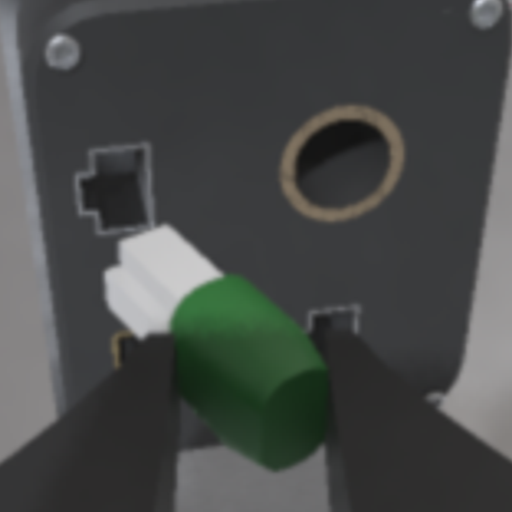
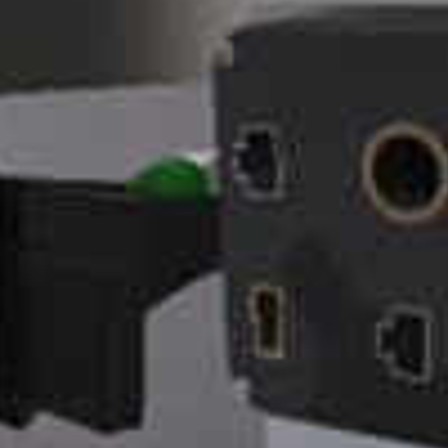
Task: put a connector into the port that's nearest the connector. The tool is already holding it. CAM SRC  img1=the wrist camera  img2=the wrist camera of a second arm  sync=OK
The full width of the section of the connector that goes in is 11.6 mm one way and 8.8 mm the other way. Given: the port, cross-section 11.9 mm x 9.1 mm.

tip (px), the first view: [144, 272]
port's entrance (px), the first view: [122, 190]
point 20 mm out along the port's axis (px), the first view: [142, 273]
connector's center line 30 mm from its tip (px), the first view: [284, 409]
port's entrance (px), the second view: [261, 162]
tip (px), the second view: [202, 185]
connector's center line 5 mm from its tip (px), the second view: [195, 191]
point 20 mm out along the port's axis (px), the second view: [197, 182]
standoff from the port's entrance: 19.1 mm
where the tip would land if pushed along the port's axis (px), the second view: [263, 165]
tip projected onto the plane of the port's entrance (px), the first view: [125, 193]
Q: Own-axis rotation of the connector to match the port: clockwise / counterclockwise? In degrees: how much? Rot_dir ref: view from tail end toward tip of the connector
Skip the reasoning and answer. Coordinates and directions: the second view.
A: 0.0°
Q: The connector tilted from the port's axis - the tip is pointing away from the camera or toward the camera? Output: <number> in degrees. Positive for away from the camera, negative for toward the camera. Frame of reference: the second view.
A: 20.7
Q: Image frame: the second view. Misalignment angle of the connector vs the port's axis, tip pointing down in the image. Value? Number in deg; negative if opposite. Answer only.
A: -7.3
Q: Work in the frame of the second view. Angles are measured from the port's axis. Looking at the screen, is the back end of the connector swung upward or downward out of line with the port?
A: downward
